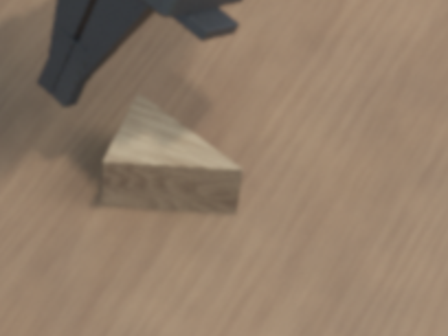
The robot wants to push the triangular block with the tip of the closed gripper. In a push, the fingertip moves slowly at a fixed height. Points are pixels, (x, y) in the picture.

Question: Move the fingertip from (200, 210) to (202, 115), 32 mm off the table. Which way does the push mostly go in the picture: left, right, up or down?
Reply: up

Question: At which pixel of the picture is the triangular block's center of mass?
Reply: (159, 163)

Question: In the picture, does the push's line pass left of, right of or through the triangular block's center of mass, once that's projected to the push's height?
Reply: Right of it

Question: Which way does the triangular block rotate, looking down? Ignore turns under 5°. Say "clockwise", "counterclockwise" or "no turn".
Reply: counterclockwise
